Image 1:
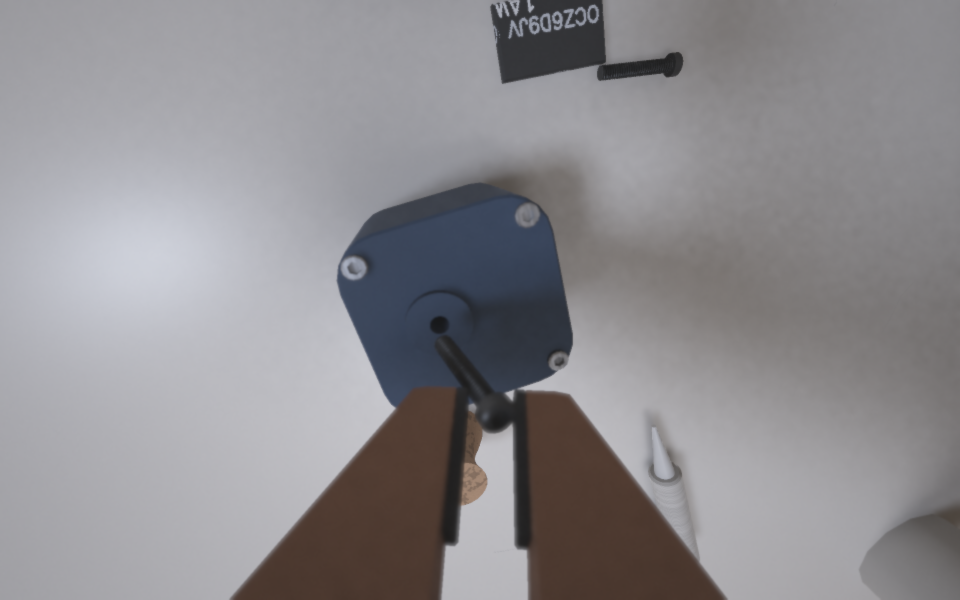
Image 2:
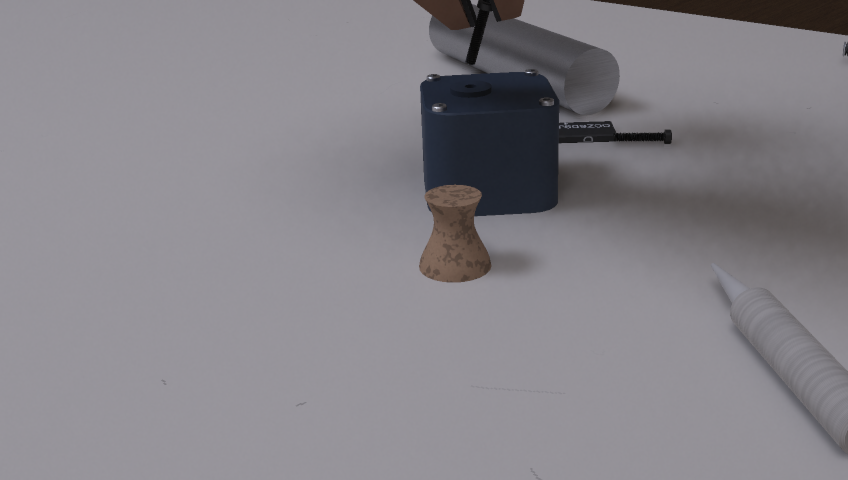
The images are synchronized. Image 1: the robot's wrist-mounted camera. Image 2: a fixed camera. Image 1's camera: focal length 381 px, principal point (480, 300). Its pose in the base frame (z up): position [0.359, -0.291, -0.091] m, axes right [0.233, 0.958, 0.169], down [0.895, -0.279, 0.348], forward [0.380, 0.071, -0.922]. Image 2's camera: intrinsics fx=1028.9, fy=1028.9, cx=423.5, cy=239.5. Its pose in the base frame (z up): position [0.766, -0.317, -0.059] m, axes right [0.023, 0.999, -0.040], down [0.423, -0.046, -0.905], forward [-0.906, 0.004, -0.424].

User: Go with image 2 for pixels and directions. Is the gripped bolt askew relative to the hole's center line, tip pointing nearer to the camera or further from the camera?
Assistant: further
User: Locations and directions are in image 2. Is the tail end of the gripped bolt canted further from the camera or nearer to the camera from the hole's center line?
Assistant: nearer
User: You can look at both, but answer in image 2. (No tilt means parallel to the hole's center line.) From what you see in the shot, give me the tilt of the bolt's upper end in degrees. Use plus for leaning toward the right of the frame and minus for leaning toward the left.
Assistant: 16°
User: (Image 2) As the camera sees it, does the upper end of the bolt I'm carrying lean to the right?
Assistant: Yes
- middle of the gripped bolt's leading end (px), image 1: (442, 343)
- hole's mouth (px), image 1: (439, 325)
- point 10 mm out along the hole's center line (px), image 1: (443, 345)
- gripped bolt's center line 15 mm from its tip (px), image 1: (474, 384)
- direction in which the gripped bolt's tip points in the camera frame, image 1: [-0.45, -0.39, 0.81]
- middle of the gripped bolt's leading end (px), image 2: (470, 62)
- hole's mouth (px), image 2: (470, 86)
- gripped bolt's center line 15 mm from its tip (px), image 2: (480, 24)
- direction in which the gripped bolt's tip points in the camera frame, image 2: [-0.23, 0.81, 0.54]
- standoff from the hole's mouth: 9.0 mm
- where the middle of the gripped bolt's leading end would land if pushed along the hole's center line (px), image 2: (470, 86)
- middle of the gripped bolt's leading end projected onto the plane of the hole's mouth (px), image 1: (439, 325)
